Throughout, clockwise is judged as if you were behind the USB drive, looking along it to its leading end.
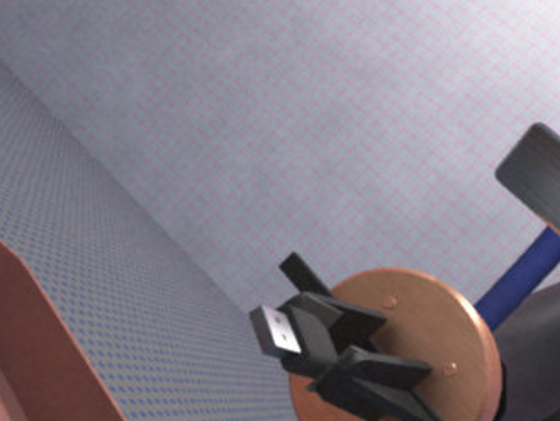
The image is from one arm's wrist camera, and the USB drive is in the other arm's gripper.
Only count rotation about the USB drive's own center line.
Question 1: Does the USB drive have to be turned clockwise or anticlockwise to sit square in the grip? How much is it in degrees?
15° clockwise
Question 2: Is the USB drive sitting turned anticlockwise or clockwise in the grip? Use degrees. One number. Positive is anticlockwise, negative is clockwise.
15
